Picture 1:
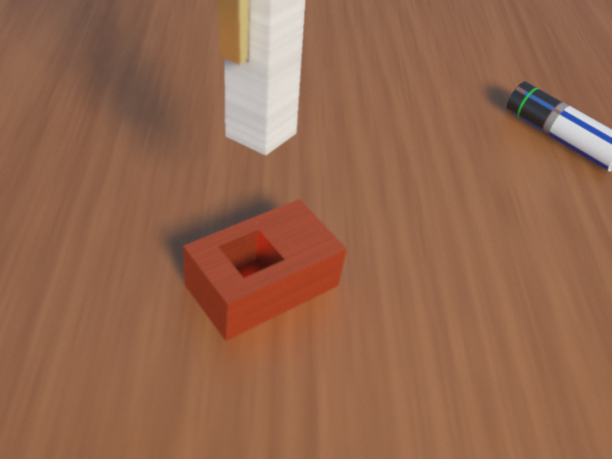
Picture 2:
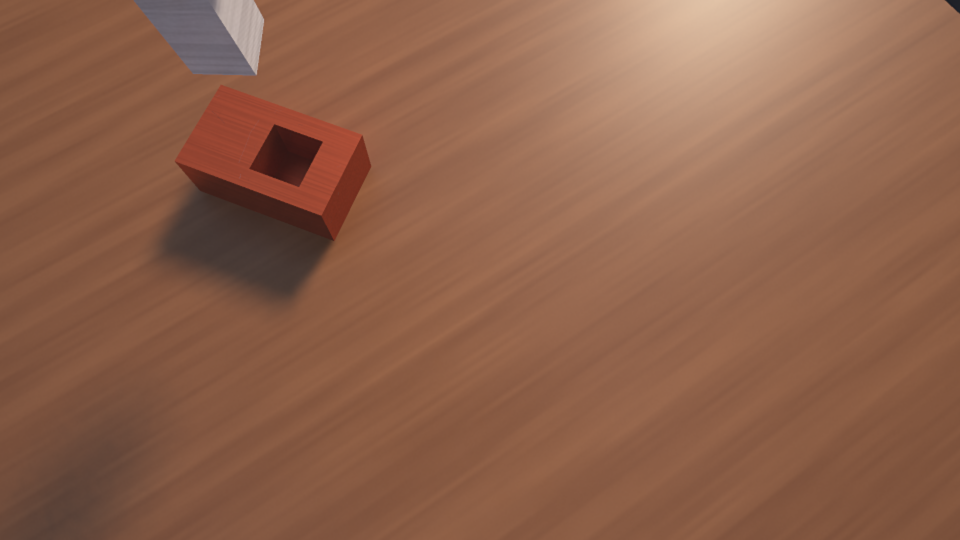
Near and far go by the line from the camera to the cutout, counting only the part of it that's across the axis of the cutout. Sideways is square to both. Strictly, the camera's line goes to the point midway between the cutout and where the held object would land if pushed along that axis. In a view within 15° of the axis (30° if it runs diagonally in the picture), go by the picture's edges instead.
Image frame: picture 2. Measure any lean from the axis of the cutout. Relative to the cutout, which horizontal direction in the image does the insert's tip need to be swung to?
Left
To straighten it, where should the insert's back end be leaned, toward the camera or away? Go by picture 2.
It should be leaned away from the camera.
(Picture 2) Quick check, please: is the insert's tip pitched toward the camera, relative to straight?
No
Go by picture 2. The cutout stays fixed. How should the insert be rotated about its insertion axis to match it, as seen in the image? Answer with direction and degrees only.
clockwise 19 degrees
